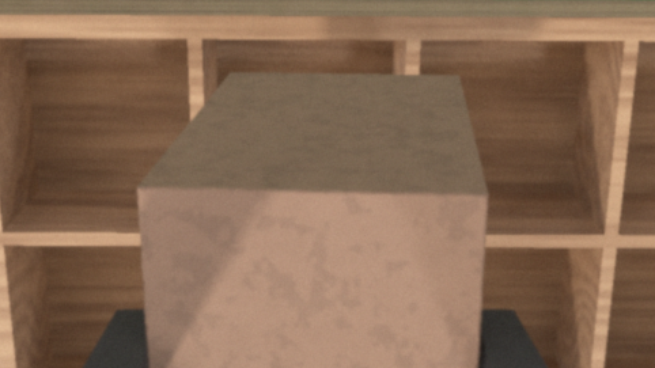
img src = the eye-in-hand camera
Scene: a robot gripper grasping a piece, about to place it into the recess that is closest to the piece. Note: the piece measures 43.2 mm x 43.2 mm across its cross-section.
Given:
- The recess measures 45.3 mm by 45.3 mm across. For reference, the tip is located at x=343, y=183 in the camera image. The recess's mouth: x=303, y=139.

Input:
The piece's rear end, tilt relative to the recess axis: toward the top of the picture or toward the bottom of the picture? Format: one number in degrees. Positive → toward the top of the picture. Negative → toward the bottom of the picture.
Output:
-1
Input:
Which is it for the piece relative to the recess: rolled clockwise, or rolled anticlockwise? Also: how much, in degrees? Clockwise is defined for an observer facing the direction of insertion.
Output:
0°
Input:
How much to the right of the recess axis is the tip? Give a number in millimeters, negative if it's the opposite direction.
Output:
+8.0
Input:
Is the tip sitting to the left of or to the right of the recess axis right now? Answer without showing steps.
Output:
right
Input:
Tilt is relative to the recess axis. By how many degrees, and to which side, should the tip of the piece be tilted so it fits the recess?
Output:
5° to the left
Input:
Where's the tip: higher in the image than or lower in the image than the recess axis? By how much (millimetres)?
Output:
0.1 mm lower
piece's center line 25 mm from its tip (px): x=335, y=223
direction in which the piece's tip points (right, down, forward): [0.08, -0.36, 0.93]
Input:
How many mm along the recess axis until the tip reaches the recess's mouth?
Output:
Can't tell exactly from nearly end-on: about 17 to 43 mm. A side view would help.
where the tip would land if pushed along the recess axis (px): x=338, y=140
